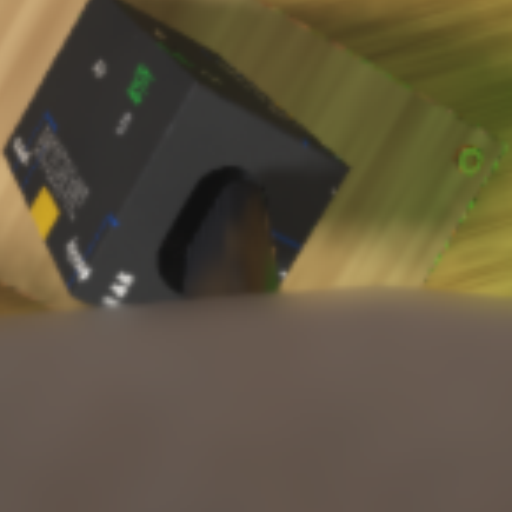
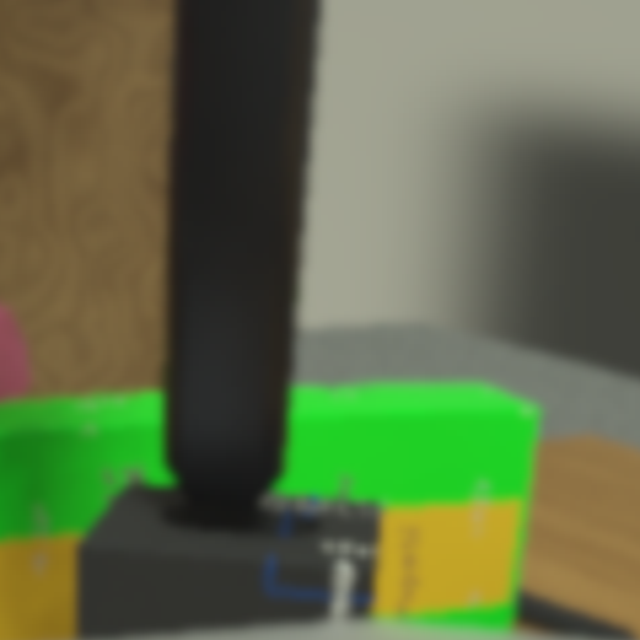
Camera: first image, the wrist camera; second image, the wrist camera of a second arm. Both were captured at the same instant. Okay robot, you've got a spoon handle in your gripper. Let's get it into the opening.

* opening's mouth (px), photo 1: [212, 232]
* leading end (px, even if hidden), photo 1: [226, 224]
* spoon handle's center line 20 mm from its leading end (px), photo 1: [227, 257]
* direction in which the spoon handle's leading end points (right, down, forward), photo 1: [-0.02, -0.27, 0.96]
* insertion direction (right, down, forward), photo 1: [-0.24, -0.36, 0.90]
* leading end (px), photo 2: [222, 498]
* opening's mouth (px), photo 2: [239, 519]
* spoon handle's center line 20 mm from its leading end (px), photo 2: [230, 325]
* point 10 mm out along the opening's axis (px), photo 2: [244, 428]
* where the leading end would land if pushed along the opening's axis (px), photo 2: [221, 516]
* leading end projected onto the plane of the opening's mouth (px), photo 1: [222, 219]
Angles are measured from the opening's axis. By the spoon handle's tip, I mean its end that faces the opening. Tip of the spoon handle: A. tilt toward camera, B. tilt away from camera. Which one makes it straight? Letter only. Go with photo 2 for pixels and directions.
A
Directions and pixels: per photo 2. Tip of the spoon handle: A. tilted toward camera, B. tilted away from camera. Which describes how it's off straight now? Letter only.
B
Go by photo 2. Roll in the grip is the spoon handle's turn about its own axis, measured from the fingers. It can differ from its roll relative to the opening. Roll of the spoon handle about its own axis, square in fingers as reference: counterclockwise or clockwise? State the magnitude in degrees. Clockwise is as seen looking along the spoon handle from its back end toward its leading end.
30° clockwise
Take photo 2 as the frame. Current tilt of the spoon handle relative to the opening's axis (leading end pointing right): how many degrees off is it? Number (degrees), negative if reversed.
0
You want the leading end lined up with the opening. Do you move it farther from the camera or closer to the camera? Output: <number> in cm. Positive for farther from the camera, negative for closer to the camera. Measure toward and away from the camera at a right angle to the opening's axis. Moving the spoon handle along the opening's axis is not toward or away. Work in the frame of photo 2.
-0.06
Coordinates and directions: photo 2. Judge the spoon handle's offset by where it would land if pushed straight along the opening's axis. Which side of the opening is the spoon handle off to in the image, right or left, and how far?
Left, 1.9 mm
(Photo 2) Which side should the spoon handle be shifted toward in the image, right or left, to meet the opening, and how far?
Right, 1.9 mm
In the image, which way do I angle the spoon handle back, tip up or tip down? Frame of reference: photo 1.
Tip up
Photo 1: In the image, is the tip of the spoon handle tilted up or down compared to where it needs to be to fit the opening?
down
